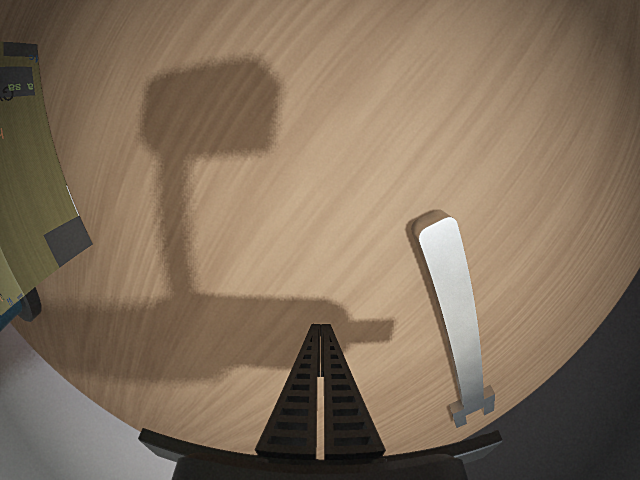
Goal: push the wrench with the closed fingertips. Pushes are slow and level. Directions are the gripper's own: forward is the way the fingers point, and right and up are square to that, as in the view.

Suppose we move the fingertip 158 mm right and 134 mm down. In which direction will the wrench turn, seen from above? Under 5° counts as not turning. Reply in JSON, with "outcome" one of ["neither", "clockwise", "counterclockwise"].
{"outcome": "counterclockwise"}

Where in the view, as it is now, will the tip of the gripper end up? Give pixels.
(477, 409)

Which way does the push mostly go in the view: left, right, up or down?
right
